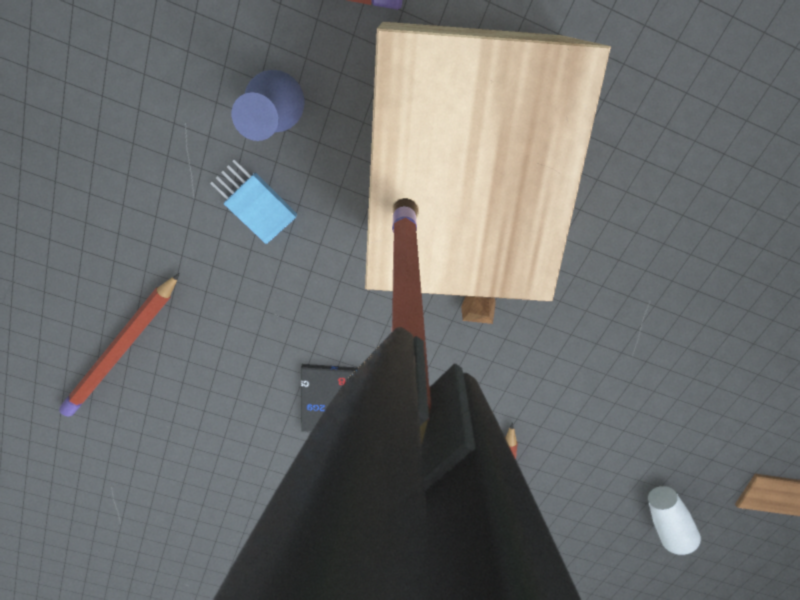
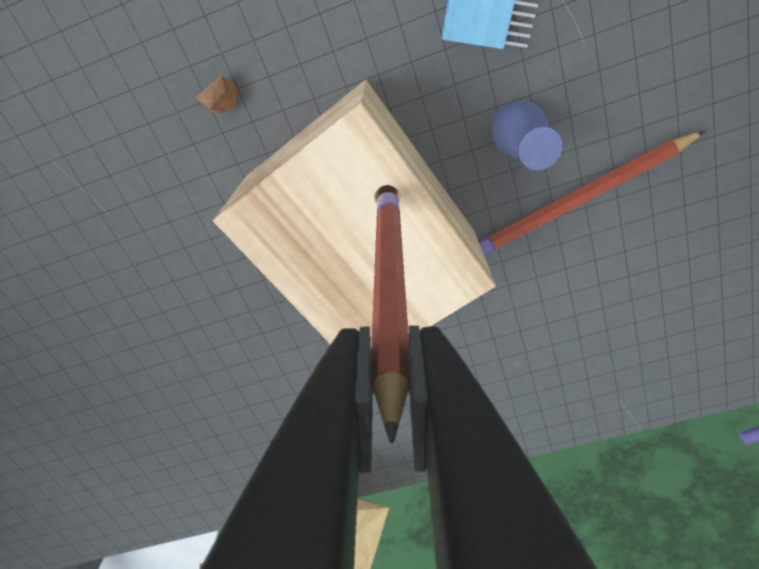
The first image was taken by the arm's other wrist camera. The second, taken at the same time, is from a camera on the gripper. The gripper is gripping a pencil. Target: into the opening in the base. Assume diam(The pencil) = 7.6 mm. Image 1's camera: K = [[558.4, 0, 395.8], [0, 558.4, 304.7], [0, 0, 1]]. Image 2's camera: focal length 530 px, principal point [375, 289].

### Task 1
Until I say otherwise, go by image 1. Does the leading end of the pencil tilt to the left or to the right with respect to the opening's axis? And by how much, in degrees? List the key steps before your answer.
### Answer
Leading end at [404, 217]
50 mm back along its center line: [406, 288]
If it were straight, that would be at [404, 288]
The difference has a component of 1.6 px to the right
At about 4.19 px/mm, that's 1.6 / 4.19 = 0.4 mm
Its rear end leans asin(0.4 / 50) = 0° that way
=> 0°
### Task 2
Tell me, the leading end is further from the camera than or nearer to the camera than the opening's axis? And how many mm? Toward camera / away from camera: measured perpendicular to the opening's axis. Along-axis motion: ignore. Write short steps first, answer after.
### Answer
Image 1: leading end at [404, 217], opening at [405, 210]
Image 2: leading end at [388, 202], opening at [387, 197]
Let g be the gap along the axis, d the offset away from image 1's camera, and s the offset to the right in image 1
s ≈ -0.3 mm
In image 1 it looks 2.0 mm out along the axis: 0.33 g + 0.94 d = 2.0
In image 2 it looks 1.7 mm out along the axis: 0.32 g - 0.73 d + 0.6 s = 1.7
Solving: g = 6.0 mm, d = 0.0 mm
=> 0.0 mm
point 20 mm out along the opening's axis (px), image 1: [405, 233]
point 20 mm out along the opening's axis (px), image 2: [388, 218]
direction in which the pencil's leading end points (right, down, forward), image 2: [0.02, -0.48, 0.87]
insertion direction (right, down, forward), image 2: [0.01, -0.48, 0.88]
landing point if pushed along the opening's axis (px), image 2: [387, 196]
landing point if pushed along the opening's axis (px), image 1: [404, 210]
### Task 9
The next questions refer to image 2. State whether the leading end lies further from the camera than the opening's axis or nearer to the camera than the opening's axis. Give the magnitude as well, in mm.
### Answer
nearer, 0.2 mm
